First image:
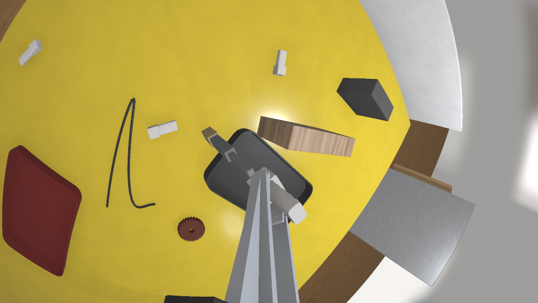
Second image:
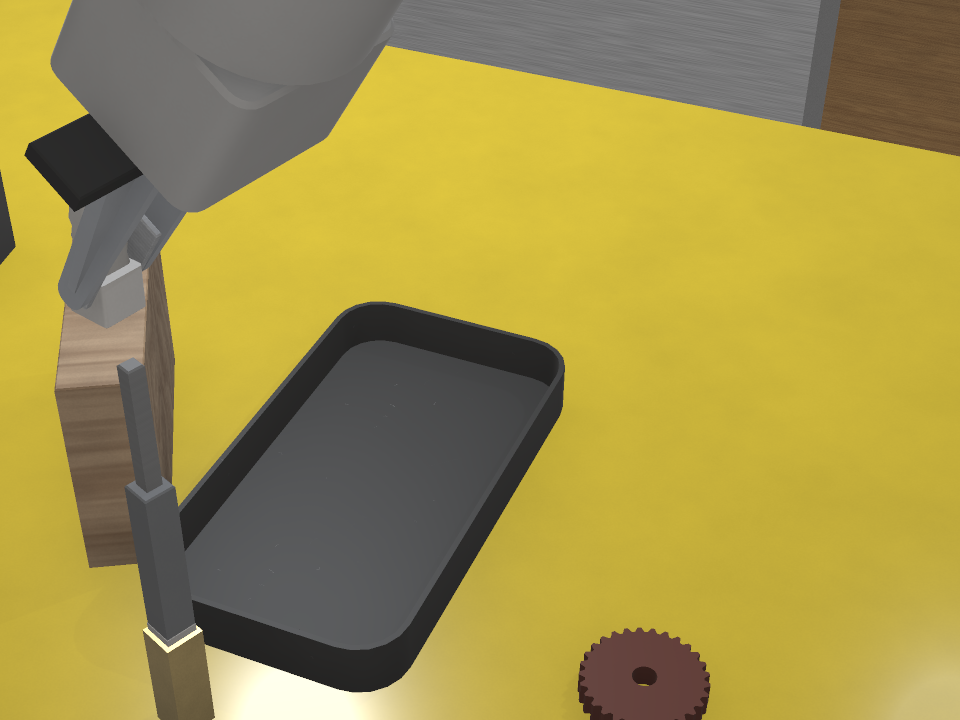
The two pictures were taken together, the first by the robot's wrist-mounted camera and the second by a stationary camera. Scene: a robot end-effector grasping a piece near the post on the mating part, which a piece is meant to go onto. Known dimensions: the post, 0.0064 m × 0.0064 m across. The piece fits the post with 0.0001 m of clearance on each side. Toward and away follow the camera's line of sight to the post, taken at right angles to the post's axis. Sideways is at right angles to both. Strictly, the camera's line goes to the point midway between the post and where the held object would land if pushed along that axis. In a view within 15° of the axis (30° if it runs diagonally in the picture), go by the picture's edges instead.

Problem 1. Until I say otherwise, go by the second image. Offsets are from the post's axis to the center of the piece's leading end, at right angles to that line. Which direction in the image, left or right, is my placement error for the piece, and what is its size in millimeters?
Left, 4 mm

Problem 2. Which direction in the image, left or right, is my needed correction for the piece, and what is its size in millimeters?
Right, 4 mm
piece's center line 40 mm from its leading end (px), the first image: x=294, y=210
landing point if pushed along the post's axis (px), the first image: x=246, y=169
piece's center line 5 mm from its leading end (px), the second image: x=106, y=294

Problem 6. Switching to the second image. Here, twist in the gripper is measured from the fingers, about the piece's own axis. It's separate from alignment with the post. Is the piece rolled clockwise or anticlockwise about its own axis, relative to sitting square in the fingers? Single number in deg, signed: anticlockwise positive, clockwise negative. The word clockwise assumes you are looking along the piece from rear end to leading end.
-0.1
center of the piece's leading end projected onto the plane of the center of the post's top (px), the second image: x=119, y=374

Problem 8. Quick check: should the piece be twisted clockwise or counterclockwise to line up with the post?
clockwise
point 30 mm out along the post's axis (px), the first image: x=268, y=188
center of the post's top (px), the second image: x=130, y=364
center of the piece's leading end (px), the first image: x=260, y=181
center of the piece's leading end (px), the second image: x=108, y=308
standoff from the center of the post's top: 25 mm
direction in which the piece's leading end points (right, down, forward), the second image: [-0.03, 0.81, 0.58]

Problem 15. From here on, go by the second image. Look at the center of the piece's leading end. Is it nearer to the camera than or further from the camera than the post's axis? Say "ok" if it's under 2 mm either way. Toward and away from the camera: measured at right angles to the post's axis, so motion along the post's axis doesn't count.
nearer

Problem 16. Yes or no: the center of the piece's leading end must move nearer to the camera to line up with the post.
no
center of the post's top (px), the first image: x=251, y=172
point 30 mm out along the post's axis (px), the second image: x=118, y=286
